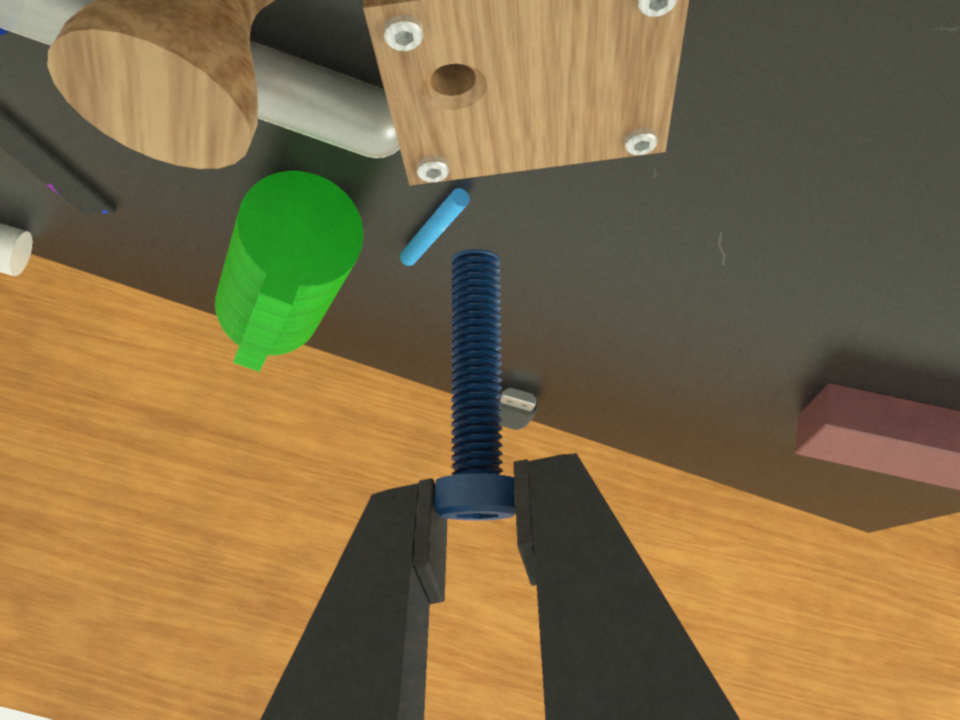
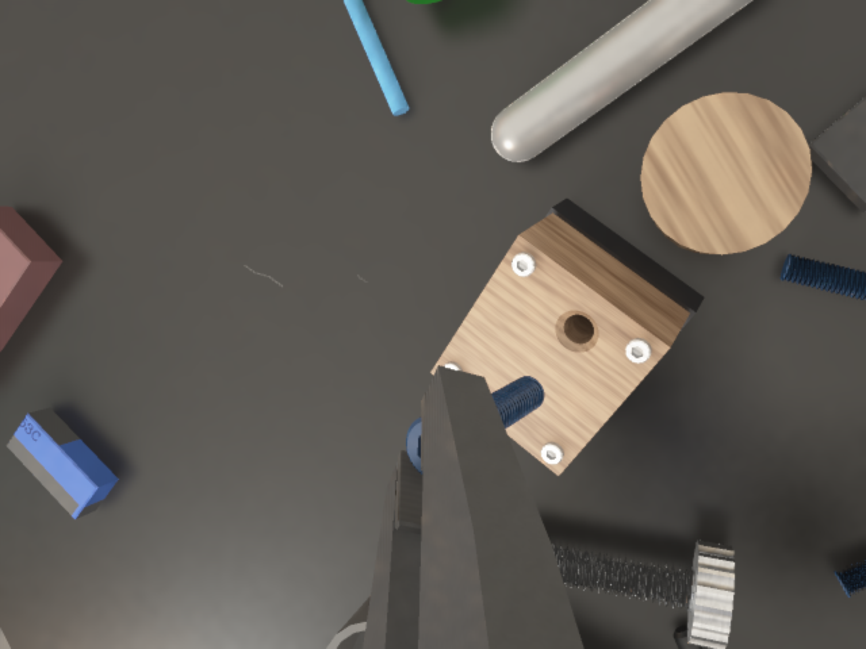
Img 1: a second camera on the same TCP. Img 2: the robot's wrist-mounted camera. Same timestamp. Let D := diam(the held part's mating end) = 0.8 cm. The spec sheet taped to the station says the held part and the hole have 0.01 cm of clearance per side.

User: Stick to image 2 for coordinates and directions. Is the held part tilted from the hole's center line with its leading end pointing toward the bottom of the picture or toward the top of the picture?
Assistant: down
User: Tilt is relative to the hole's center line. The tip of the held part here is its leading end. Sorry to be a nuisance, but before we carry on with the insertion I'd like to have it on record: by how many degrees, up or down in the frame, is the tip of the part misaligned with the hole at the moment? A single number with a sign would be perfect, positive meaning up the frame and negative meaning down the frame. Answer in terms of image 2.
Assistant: -9.1°
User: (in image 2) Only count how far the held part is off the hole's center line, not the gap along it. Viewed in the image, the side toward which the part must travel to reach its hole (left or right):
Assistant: Left
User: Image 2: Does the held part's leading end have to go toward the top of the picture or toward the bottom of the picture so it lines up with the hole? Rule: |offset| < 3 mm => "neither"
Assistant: neither
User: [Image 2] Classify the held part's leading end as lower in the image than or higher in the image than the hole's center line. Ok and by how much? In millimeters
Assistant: 1.0 mm lower
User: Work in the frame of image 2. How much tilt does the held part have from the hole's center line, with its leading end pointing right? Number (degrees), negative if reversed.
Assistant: 4.2
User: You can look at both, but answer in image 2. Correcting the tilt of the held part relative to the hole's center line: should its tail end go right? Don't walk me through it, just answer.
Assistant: yes
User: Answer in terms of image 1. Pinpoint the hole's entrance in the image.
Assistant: [453, 87]
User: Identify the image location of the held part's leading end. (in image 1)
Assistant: [475, 258]
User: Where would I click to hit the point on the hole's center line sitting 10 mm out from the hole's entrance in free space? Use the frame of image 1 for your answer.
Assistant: [458, 132]
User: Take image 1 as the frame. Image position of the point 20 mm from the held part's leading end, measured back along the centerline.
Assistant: [476, 378]
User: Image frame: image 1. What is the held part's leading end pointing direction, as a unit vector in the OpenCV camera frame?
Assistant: [-0.01, -0.96, 0.29]
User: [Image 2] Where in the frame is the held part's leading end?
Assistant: [528, 392]
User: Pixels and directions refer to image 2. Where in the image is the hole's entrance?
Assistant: [576, 331]
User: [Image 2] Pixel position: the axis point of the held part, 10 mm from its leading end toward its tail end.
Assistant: [509, 404]
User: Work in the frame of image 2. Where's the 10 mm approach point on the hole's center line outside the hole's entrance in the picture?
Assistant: [564, 345]
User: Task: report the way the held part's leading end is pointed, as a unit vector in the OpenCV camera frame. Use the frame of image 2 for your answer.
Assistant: [0.52, -0.17, 0.84]
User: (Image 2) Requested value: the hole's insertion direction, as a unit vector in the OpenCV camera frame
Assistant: [0.46, -0.34, 0.82]
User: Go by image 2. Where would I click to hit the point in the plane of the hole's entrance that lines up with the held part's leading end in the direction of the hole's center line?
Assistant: [579, 335]
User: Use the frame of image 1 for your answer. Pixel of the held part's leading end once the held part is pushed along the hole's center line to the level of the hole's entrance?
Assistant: [456, 82]
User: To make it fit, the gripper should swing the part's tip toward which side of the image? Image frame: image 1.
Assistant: Left
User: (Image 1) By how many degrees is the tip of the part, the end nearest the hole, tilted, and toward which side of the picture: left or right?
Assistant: 5.5° to the right
